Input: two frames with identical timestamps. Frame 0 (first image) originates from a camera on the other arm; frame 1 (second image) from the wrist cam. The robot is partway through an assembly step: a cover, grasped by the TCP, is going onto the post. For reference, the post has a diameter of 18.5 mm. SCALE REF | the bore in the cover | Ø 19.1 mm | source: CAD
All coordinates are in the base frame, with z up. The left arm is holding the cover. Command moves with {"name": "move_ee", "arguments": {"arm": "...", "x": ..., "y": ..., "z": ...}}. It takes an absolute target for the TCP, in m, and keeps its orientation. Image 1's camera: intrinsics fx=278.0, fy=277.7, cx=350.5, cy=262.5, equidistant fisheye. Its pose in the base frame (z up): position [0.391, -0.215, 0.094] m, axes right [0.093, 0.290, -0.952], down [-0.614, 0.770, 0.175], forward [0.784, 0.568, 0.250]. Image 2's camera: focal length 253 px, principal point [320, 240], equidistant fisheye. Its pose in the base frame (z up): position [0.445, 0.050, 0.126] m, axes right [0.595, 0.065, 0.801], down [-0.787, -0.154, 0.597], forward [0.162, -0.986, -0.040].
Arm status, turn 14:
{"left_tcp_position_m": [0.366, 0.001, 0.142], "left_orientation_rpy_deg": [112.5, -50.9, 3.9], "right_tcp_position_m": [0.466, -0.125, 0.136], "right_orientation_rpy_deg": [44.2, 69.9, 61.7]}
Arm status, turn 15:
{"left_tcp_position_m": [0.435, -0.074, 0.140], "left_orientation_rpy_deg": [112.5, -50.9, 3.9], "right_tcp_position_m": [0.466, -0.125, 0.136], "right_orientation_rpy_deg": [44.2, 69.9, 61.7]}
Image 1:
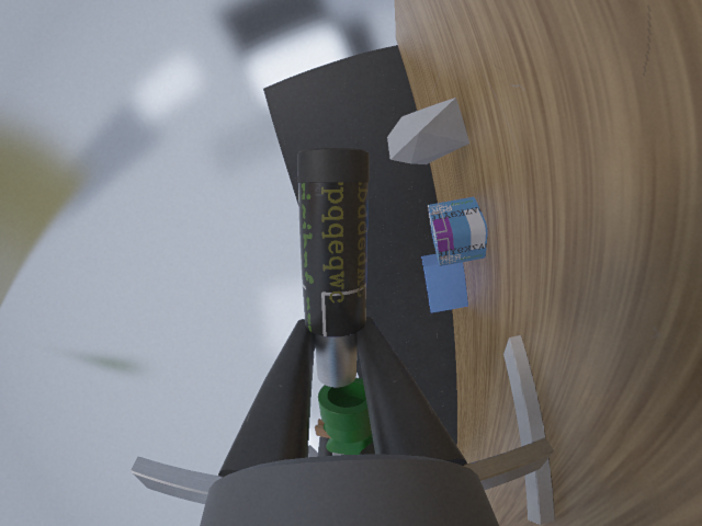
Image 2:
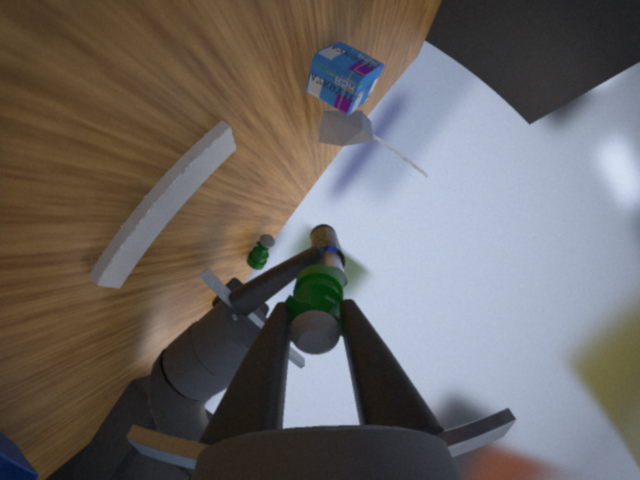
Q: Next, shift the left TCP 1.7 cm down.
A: {"name": "move_ee", "arguments": {"arm": "left", "x": 0.435, "y": -0.074, "z": 0.123}}
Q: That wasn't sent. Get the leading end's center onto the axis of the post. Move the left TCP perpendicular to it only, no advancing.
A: {"name": "move_ee", "arguments": {"arm": "left", "x": 0.440, "y": -0.074, "z": 0.146}}
